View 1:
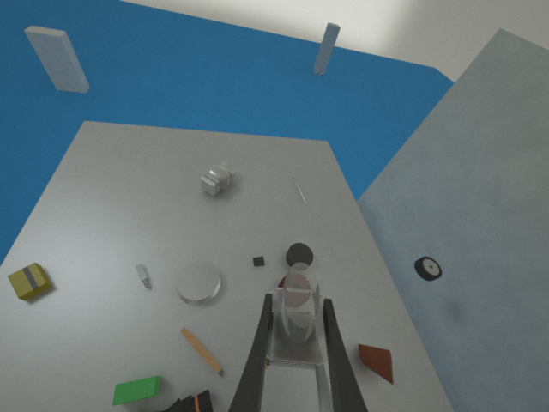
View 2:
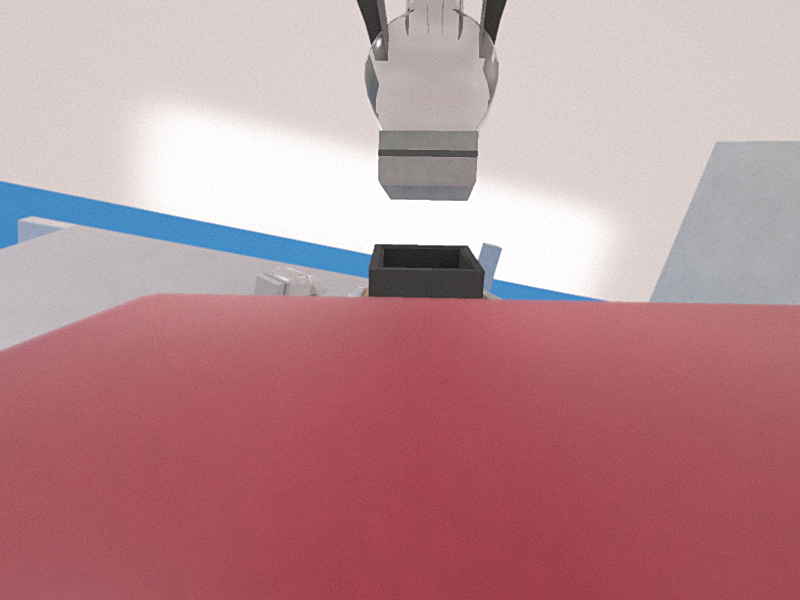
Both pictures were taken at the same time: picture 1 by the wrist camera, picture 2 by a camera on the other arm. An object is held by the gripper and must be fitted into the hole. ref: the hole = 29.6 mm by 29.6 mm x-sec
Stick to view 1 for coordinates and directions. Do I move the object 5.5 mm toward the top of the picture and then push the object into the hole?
Not yet. Tilt the object's back end 16 degrees toward the bottom of the picture, pivoting on its tip. Turn it 6 degrees anticlockwise, as seen from its back end. Then make that move, and slide it straight in.
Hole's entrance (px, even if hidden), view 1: [289, 337]
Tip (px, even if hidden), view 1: [292, 343]
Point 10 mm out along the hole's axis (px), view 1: [290, 336]
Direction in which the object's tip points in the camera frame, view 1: [-0.02, 0.78, 0.63]
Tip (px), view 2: [427, 193]
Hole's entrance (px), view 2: [423, 255]
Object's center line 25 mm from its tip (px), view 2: [430, 115]
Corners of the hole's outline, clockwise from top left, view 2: [383, 245], [460, 247], [471, 268], [380, 266]
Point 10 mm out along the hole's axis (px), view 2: [424, 227]
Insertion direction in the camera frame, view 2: [-0.02, 0.94, 0.34]
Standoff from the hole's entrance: 22.2 mm
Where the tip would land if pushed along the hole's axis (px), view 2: [424, 259]
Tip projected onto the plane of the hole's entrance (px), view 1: [290, 345]
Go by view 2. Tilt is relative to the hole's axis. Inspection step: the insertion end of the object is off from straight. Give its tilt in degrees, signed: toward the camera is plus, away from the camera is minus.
16°
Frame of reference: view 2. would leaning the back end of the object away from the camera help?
no
